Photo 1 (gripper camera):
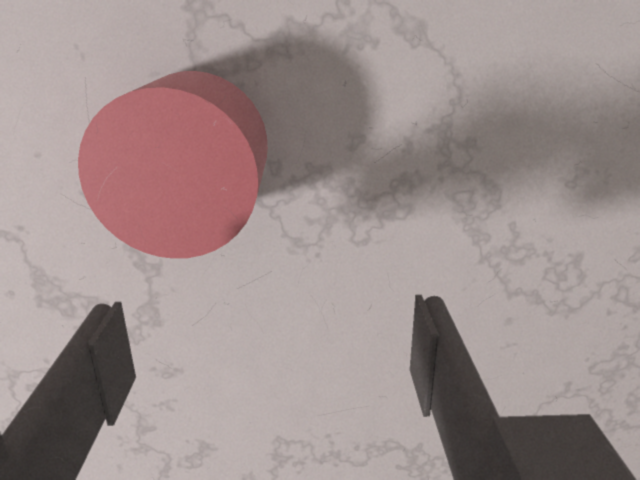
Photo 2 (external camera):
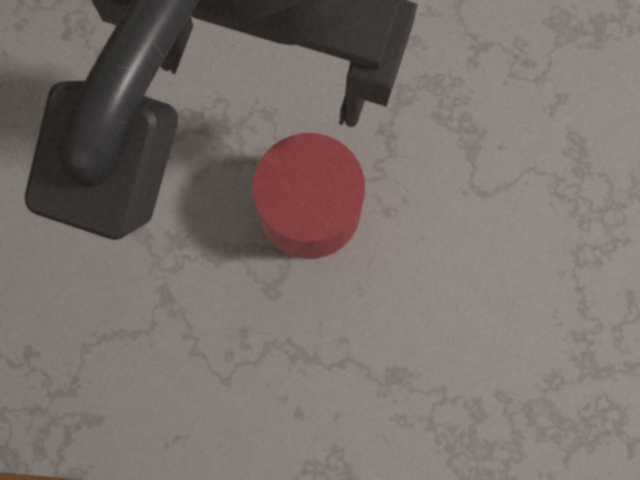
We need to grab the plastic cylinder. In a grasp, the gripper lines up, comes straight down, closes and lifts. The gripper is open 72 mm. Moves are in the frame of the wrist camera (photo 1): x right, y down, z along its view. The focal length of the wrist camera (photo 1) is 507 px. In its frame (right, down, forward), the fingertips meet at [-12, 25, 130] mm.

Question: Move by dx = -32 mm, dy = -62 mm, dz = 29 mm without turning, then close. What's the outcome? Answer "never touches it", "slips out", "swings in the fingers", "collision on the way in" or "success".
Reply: success

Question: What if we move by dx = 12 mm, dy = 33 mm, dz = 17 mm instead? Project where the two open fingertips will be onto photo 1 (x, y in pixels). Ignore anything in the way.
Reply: [191, 443] and [441, 436]

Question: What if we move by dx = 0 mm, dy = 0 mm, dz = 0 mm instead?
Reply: [129, 341] and [411, 334]
